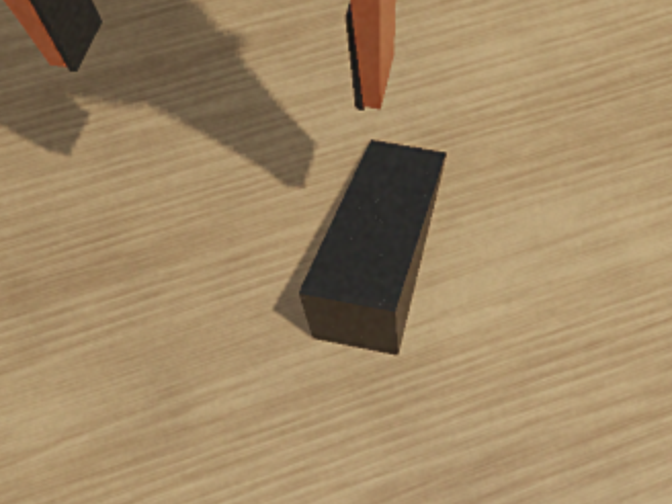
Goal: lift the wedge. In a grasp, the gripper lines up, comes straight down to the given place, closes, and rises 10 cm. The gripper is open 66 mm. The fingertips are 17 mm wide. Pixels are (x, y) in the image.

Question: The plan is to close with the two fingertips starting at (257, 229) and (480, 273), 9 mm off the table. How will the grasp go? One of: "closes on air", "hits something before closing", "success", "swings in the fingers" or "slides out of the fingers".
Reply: success
